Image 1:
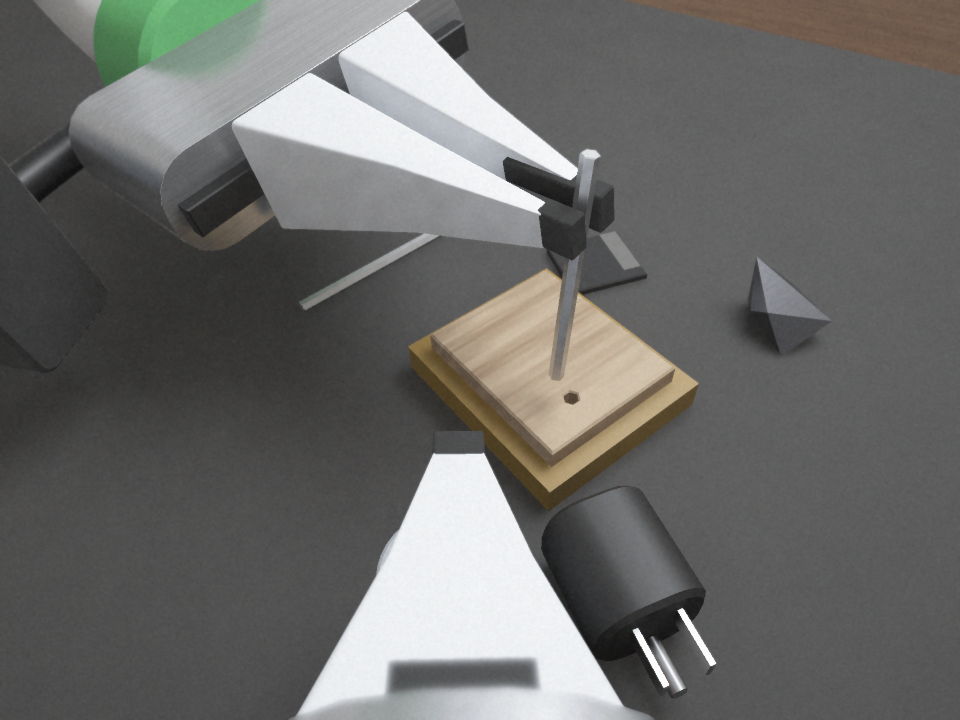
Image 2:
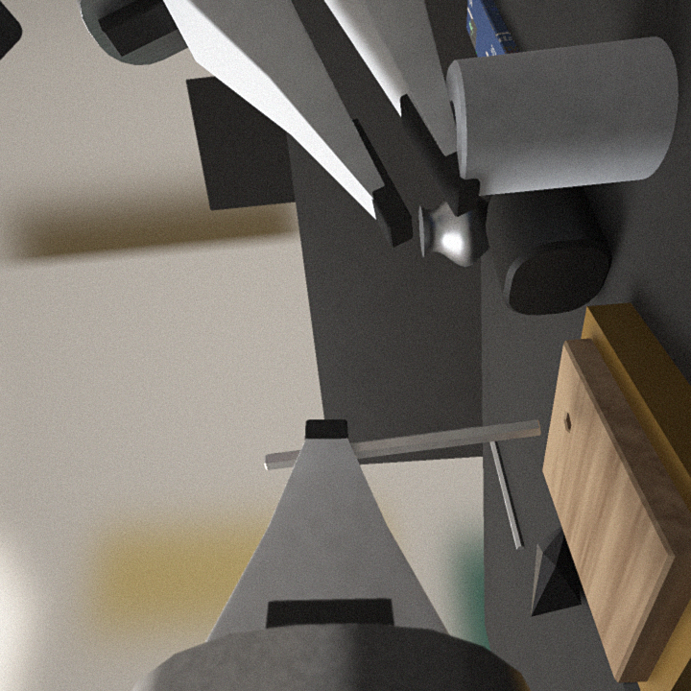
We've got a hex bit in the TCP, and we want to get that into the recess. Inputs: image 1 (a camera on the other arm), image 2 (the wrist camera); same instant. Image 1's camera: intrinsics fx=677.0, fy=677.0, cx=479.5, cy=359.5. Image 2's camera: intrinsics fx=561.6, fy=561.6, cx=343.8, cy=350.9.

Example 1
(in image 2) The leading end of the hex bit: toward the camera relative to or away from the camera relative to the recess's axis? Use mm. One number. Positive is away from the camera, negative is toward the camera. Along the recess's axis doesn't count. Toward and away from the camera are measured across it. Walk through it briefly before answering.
Image 2: tip at (538, 426), recess at (567, 421)
Image 1: tip at (556, 376), recess at (571, 397)
Let g be the gap along the axis, d the offset away from image 2's camera, and s the offset downward in image 2
s ≈ 0.8 mm
In image 2 it looks 7.4 mm out along the axis: 0.96 g + 0.29 d = 7.4
In image 1 it looks -5.3 mm across the axis (right is positive): 1.0 d - 0.05 s = -5.3
Solving: g = 9.3 mm, d = -5.3 mm
Answer: -5.3
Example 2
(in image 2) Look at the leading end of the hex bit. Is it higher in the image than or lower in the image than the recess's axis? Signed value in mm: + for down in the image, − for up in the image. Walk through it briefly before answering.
Tip at (538, 426), recess at (567, 421)
Gap along the axis ≈ 9.3 mm
Pushed straight in, it lands at (573, 424)
Its miss has a component of 2.9 px down in the image
Scale that way ≈ 3.69 px/mm
Offset = 2.9 / 3.69 = 0.8 mm
Answer: +0.8
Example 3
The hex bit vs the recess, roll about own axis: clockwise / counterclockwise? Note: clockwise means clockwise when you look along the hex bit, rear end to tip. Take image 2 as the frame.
Counterclockwise
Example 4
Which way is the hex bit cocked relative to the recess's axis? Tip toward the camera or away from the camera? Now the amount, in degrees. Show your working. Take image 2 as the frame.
If it were straight, the hex bit would be seen about 76° from end-on
It's seen about 80° from end-on
Its rear end leans 80 - 76 = 4° away from the camera, so its tip points toward the camera
Answer: 4 deg toward
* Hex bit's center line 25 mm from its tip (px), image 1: (565, 317)
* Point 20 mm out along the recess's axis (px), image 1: (574, 356)
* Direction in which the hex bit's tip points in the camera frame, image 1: [-0.03, 0.71, 0.71]
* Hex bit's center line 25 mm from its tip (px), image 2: (446, 438)
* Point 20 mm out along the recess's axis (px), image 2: (494, 427)
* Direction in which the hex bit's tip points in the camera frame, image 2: [0.98, -0.15, -0.13]
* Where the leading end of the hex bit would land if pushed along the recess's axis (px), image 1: (555, 394)
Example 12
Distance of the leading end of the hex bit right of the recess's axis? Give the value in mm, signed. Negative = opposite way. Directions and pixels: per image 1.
-5.3
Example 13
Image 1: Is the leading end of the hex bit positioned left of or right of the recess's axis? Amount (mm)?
5.3 mm left
